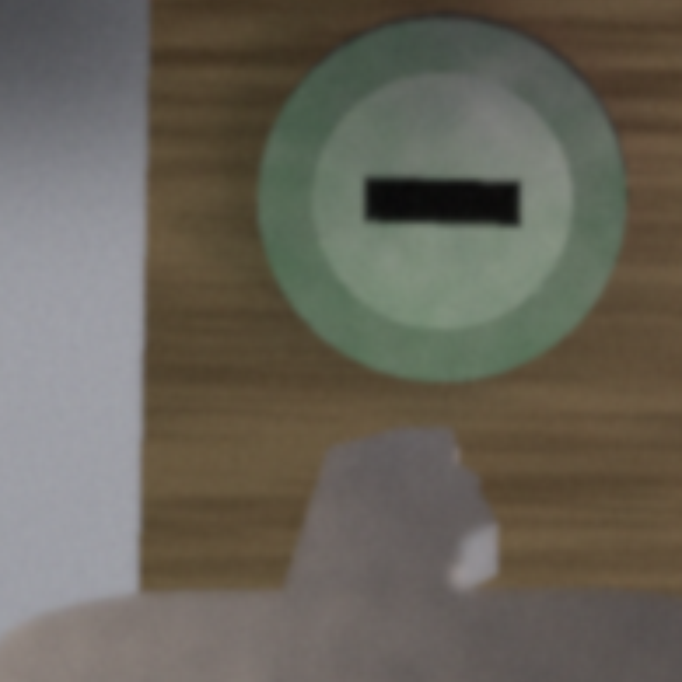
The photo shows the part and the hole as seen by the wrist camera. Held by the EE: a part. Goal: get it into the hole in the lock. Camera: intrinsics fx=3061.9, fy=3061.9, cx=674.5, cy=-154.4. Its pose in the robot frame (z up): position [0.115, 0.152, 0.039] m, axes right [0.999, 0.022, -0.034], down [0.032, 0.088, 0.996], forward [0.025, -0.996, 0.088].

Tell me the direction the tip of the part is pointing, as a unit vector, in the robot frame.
[0.00, -1.00, 0.00]

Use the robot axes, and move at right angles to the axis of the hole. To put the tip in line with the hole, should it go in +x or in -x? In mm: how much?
-x, 0.8 mm

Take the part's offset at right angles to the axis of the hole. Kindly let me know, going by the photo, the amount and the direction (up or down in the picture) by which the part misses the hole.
Down, 5.4 mm

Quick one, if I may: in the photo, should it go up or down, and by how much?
Up, 5.4 mm

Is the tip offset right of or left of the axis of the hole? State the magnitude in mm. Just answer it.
right, 0.7 mm

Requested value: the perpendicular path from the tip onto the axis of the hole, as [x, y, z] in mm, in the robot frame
[-0.8, 0.0, -5.4]
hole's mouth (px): (442, 201)
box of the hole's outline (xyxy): [363, 175, 521, 226]
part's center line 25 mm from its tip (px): (383, 647)
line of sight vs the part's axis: 17°
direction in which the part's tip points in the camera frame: [-0.02, -0.09, 1.00]

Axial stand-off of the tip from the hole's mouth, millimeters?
Can't tell exactly from nearly end-on: roughly 25 to 42 mm. A side view would settle it.
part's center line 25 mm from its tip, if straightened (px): (383, 647)
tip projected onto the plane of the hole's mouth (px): (455, 300)
